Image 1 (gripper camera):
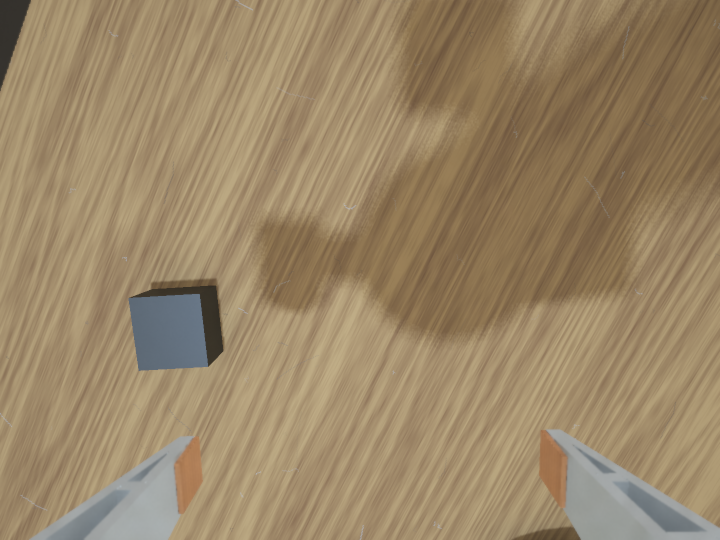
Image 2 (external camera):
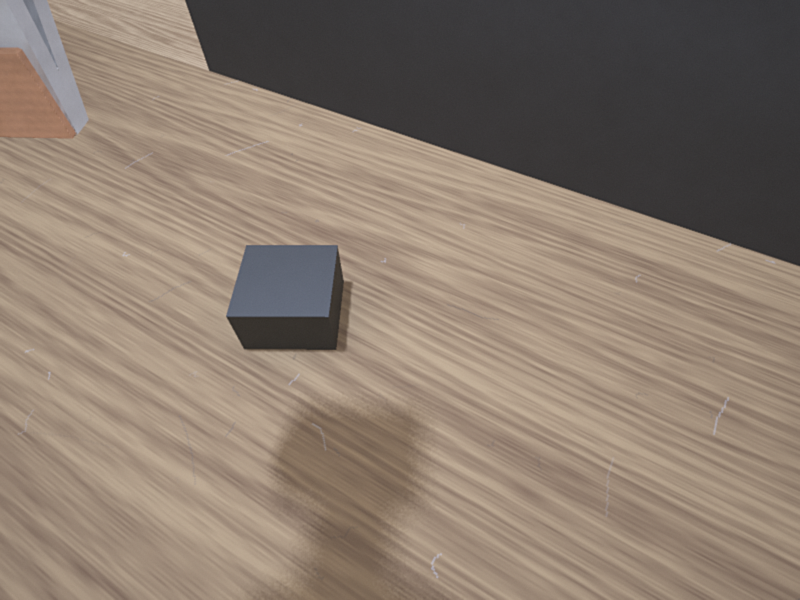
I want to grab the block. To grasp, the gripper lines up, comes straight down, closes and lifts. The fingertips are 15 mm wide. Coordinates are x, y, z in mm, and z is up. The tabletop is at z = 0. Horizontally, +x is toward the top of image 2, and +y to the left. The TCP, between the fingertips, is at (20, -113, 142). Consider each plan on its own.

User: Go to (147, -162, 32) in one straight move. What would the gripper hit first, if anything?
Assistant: Nothing

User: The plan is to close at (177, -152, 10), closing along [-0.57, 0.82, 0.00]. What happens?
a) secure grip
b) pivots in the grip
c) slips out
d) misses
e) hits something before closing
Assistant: e

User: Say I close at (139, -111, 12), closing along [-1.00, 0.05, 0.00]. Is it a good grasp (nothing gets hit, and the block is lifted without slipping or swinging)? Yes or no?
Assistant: Yes
